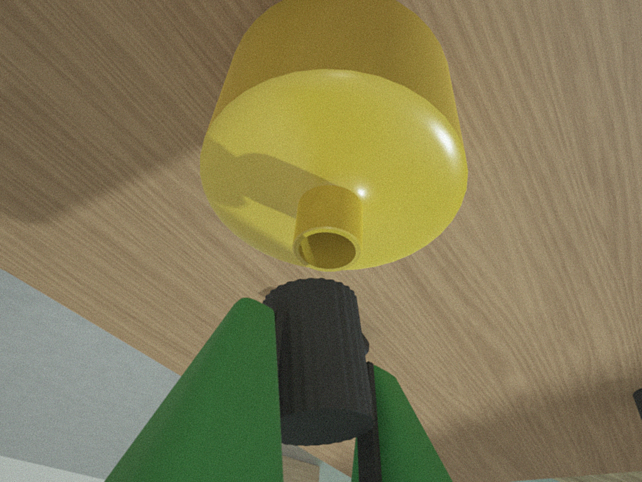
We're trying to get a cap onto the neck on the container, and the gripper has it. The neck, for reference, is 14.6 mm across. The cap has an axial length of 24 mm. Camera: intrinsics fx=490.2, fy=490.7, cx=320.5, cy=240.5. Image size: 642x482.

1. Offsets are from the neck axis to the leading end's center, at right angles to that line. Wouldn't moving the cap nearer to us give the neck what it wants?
Yes
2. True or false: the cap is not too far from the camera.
False
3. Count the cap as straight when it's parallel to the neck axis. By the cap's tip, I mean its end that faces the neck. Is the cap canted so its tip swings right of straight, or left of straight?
Left
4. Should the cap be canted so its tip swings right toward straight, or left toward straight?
Right
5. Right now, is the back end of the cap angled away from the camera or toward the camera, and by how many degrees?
Away from the camera, 2 degrees
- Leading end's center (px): (309, 304)
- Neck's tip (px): (327, 251)
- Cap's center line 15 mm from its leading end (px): (315, 376)
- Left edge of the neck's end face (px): (292, 248)
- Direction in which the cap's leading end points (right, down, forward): [-0.08, -0.78, 0.62]
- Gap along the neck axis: 11.0 mm
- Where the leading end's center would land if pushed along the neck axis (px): (313, 261)
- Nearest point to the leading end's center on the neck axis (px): (323, 295)
